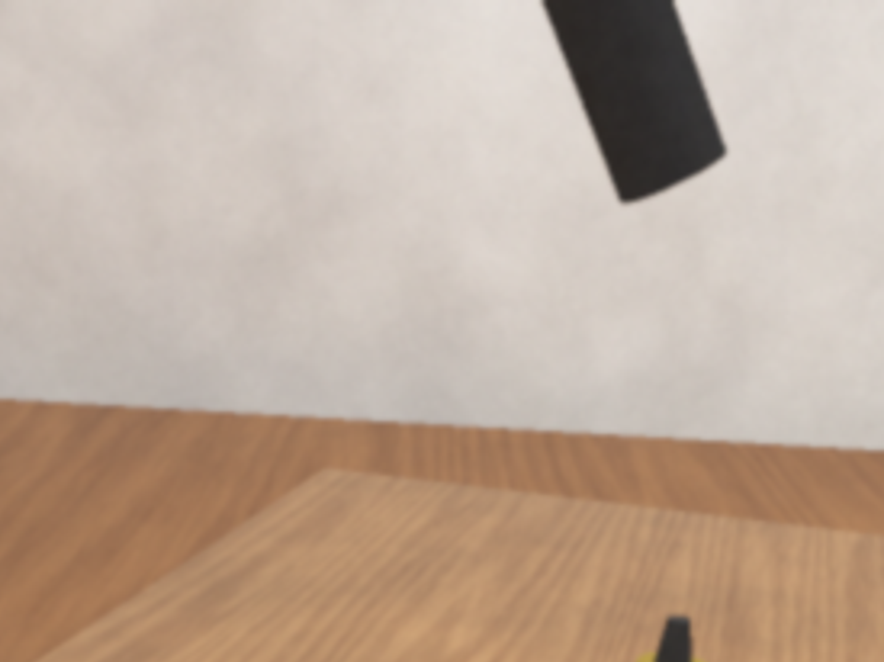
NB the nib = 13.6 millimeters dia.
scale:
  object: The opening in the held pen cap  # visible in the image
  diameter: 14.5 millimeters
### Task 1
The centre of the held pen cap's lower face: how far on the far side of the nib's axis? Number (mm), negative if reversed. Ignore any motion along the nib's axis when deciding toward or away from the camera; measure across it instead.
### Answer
14.8
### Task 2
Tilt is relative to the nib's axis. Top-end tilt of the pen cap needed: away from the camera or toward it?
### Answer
The top end needs tilting 7° away from the camera.
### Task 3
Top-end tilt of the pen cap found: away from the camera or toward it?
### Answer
The top end is tilted 7° toward the camera.
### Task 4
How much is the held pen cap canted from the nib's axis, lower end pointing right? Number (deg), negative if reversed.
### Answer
28
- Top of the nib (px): [679, 618]
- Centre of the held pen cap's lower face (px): [673, 178]
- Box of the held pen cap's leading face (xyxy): [620, 151, 727, 205]
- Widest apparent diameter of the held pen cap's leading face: 120 px
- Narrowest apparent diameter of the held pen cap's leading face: 17 px
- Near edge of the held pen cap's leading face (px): [674, 187]
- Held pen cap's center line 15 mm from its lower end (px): [637, 83]
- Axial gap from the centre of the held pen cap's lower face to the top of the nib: 67.2 mm
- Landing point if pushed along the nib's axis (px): [625, 586]
